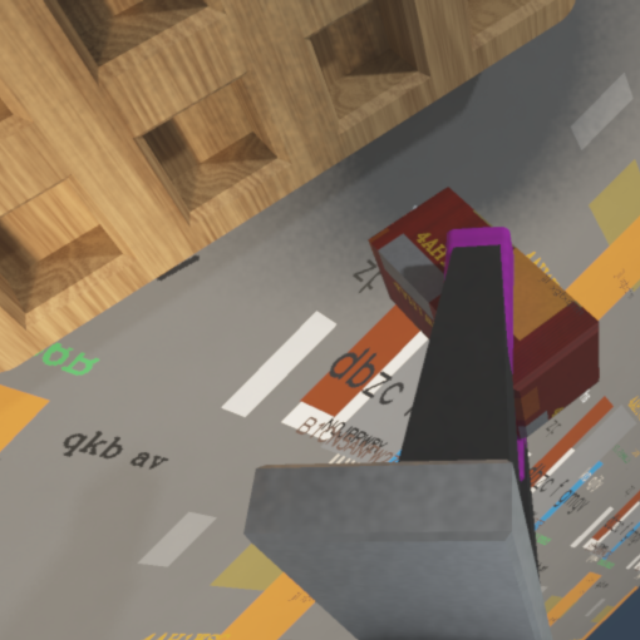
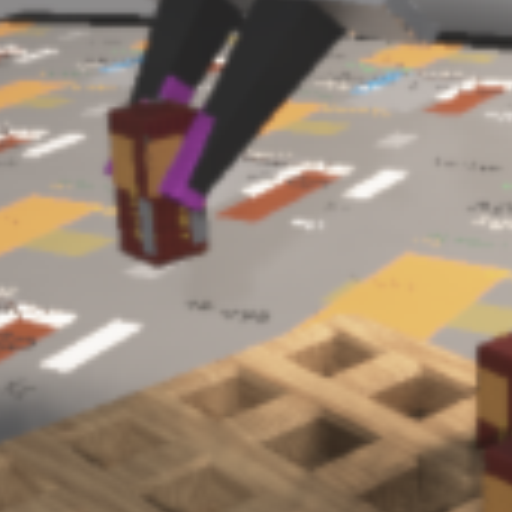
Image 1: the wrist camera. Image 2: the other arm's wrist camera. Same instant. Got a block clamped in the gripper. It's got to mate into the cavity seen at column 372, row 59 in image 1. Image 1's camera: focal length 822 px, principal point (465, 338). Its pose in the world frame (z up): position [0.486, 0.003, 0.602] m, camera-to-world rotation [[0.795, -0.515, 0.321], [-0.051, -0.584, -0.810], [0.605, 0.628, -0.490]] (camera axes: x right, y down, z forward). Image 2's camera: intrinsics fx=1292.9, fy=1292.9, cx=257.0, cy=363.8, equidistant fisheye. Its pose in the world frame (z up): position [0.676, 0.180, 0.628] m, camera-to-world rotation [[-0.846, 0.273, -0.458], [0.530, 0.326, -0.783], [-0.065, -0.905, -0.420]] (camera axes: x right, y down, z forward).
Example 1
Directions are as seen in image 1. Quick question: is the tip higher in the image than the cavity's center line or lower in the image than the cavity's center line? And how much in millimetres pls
lower, 20.3 mm
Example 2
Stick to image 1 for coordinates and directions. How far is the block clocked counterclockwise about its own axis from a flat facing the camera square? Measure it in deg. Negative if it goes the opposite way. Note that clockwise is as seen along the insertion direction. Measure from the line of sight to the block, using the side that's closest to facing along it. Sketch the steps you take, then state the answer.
Across its tip, its midline runs from (380, 265) to (449, 218)
Square to the camera, that would run from (385, 272) to (445, 211)
So it's rolled about 18° clockwise
Final answer: -18
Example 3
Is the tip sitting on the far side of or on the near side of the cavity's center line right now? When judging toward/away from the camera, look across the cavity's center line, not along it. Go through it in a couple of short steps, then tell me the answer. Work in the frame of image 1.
Image 1: tip at (415, 241), cavity at (372, 59)
Image 2: tip at (165, 253), cavity at (116, 437)
Let g be the gap along the axis, d the offset away from image 1's camera, and s the offset downward in image 1
s ≈ 20.3 mm
In image 1 it looks 24.5 mm out along the axis: 0.69 g + 0.72 d - 0.06 s = 24.5
In image 2 it looks 18.5 mm across the axis (right is positive): -0.79 d + 0.61 s = 18.5
Solving: g = 45.4 mm, d = -7.7 mm
Final answer: near side
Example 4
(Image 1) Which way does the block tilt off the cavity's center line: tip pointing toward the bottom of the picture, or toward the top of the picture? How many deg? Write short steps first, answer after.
Tip at (415, 241)
30 mm back along its center line: (522, 347)
If it were straight, that would be at (523, 348)
The difference has a component of 0.5 px toward the top of the picture
At about 6.24 px/mm, that's 0.5 / 6.24 = 0.1 mm
Its tail end leans asin(0.1 / 30) = 0° that way
Final answer: 0°
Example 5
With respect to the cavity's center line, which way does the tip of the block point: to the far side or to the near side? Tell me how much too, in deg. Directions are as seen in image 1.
far side, 1°
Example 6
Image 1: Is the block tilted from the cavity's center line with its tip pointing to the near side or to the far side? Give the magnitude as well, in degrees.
far side, 1°
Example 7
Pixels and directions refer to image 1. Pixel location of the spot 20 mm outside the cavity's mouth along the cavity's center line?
(427, 105)
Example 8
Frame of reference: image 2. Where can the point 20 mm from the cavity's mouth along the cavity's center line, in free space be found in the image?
(107, 369)
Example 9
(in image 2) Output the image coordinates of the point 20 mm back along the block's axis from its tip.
(158, 180)
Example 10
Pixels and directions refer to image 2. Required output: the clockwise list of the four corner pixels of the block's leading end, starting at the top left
(124, 254), (172, 239), (205, 253), (157, 268)
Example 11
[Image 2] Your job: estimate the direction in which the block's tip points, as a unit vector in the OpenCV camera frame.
[0.06, 0.90, 0.43]
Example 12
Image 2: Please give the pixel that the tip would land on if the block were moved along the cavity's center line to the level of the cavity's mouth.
(180, 409)
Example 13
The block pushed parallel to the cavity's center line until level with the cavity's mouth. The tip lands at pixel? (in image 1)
(287, 115)
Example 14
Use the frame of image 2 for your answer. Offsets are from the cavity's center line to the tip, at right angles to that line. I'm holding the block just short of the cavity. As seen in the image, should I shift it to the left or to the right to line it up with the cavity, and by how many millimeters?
To the left, 18.1 mm
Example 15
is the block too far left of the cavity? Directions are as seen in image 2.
no
